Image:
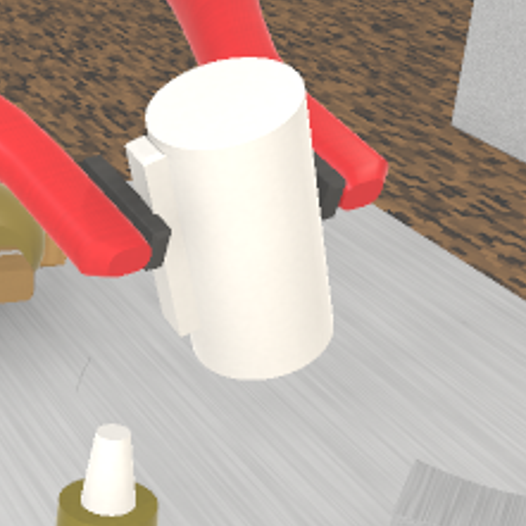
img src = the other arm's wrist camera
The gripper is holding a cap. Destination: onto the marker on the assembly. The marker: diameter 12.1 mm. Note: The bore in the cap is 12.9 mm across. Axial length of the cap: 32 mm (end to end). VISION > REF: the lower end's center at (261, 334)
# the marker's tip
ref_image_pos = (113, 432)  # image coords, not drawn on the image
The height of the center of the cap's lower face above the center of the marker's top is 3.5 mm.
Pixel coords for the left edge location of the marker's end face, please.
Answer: (96, 430)

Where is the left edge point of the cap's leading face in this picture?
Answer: (192, 339)

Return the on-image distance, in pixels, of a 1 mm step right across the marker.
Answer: 9.4

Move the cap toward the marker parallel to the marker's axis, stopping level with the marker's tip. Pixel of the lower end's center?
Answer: (258, 361)

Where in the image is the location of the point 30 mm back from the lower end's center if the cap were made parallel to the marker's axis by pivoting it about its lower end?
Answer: (294, 78)

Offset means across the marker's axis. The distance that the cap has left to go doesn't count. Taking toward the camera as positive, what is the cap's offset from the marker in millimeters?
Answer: -20.2 mm

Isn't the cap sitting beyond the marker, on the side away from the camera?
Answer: Yes

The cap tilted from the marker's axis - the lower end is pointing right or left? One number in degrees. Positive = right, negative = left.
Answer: 12

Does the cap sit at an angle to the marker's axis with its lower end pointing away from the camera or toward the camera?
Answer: away

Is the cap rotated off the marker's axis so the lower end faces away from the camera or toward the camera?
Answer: away
